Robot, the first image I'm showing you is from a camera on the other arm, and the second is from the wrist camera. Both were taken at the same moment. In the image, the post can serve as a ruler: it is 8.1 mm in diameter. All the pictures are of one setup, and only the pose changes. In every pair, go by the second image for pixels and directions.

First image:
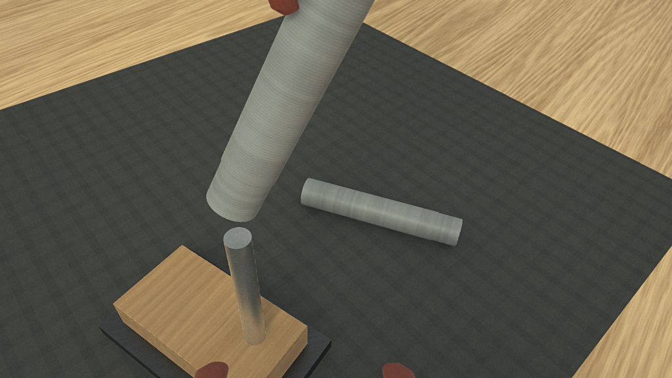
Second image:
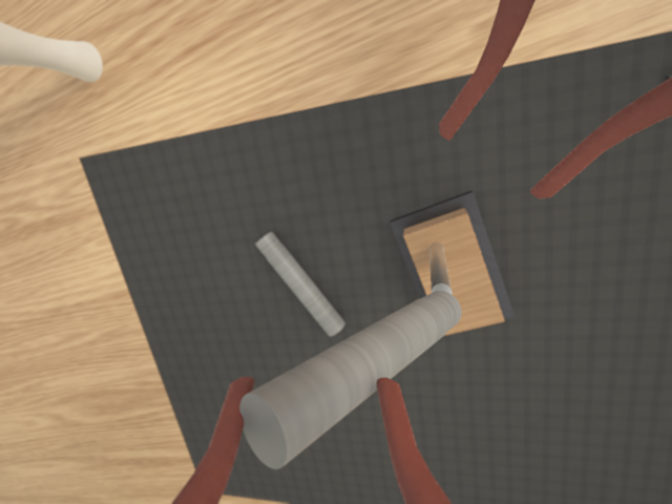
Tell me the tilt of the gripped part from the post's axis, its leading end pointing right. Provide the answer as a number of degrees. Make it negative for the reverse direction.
25.8

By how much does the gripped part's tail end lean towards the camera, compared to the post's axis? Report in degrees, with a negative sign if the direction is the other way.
11.5
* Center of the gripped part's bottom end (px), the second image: (442, 308)
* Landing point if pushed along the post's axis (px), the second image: (441, 292)
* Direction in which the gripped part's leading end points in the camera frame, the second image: [0.66, -0.16, 0.74]

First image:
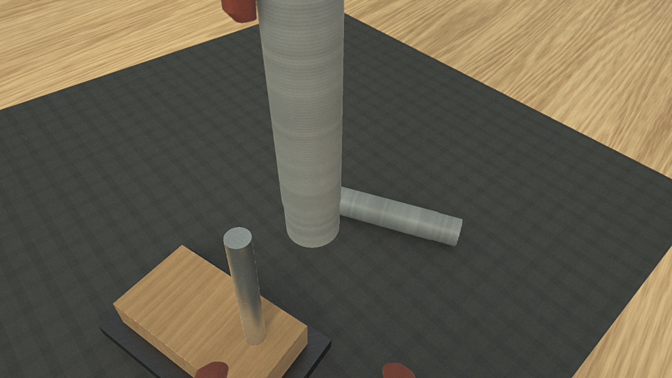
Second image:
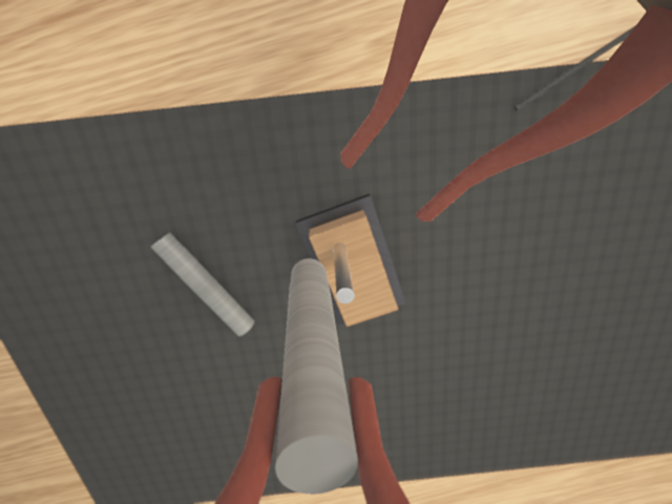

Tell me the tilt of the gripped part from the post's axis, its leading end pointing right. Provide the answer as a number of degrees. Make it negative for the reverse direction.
-3.2

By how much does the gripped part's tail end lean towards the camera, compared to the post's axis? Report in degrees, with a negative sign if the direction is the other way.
1.1
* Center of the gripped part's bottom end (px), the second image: (308, 274)
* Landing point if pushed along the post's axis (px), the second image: (309, 265)
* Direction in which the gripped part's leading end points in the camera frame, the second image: [-0.09, -0.36, 0.93]

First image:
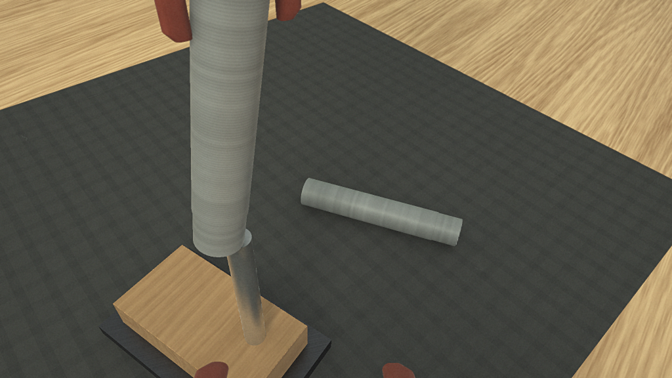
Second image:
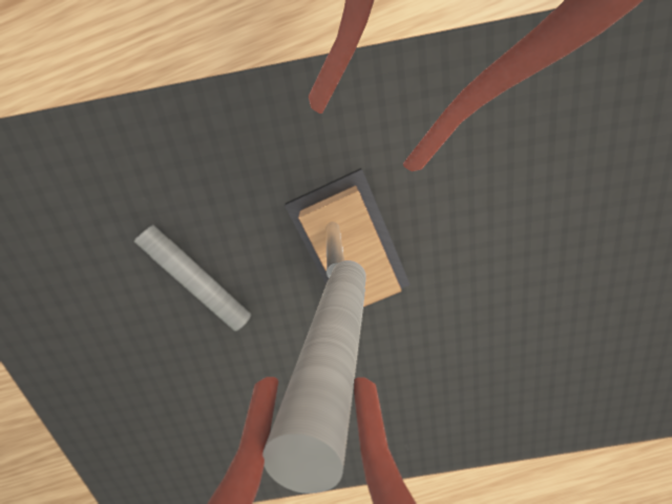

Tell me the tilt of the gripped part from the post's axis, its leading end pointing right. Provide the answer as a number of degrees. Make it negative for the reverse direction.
9.7

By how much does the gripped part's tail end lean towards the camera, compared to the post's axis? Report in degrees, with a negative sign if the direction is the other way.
2.6
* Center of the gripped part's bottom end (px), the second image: (348, 276)
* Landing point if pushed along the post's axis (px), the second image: (348, 274)
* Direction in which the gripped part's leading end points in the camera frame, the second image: [0.14, -0.35, 0.93]
